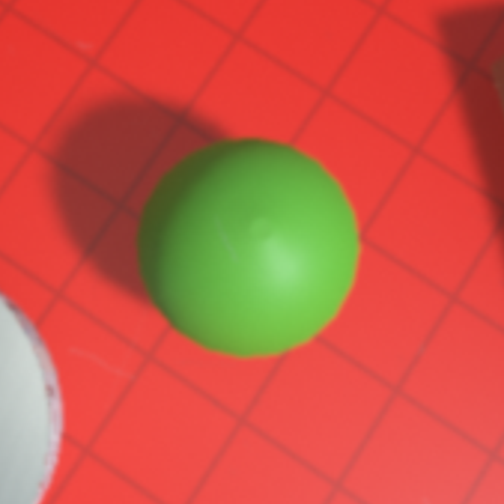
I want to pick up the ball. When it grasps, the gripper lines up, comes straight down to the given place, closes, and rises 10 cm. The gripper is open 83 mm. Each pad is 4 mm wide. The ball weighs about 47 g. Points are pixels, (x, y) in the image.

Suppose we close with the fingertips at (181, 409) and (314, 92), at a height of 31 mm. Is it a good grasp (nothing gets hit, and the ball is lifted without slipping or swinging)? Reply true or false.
true
